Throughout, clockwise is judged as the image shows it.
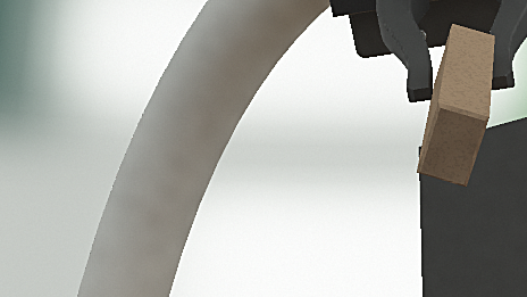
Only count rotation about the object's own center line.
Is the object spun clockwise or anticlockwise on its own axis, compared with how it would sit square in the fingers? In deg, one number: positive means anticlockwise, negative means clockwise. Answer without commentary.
-25
